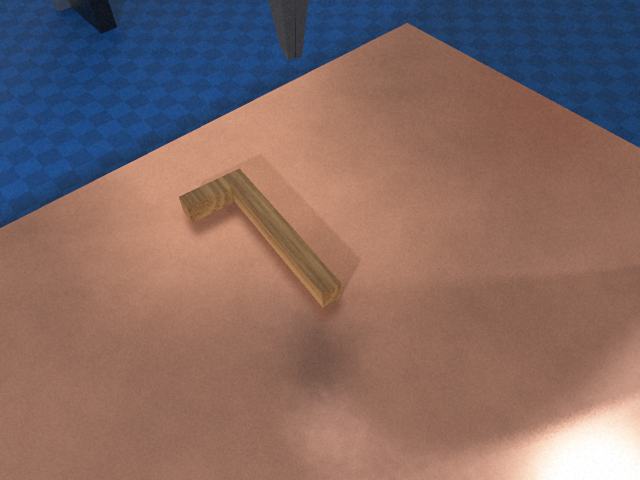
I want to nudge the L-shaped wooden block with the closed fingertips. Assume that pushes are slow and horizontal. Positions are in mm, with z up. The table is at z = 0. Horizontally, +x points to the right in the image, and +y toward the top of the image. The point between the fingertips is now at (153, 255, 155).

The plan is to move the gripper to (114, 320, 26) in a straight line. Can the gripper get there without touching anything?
Yes
